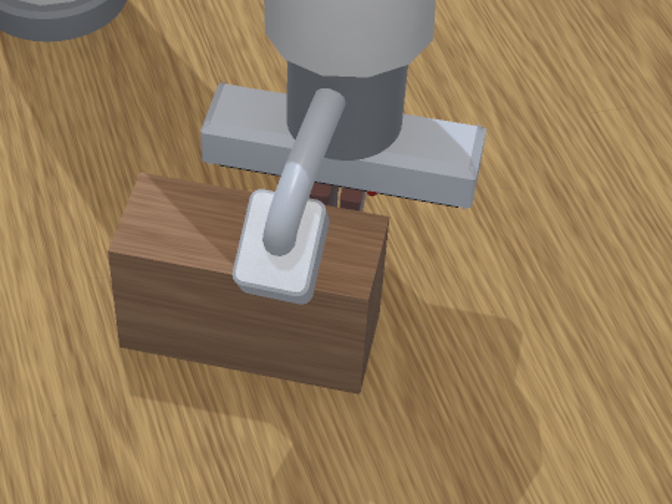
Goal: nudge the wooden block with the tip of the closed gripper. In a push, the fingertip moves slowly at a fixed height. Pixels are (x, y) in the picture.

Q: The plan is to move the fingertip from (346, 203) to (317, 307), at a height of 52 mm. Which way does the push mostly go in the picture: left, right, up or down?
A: down

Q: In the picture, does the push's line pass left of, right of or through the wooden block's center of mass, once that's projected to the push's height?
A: Right of it

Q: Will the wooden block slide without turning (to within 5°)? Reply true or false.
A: false
